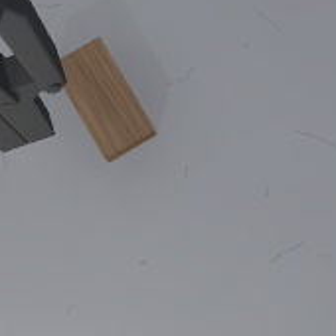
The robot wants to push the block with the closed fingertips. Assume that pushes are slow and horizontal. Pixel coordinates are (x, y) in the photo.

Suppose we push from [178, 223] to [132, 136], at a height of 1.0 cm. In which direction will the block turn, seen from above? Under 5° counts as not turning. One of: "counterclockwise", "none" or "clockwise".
none
